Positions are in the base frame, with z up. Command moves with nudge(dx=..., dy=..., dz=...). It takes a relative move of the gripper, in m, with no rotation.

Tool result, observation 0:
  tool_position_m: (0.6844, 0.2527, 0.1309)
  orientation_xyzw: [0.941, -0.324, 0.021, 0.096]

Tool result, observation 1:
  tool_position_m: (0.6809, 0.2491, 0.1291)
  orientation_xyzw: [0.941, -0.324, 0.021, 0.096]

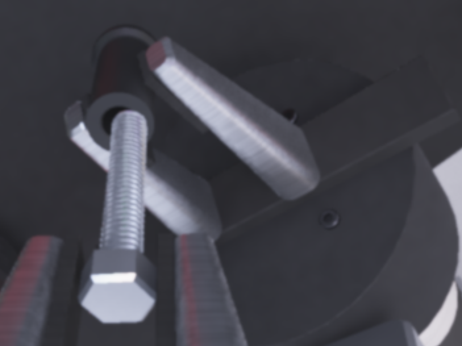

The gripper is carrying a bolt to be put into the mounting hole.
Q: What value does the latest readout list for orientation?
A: [0.941, -0.324, 0.021, 0.096]
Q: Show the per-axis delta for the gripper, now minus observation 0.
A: (-0.0035, -0.0036, -0.0018)
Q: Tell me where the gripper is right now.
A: (0.6809, 0.2491, 0.1291)
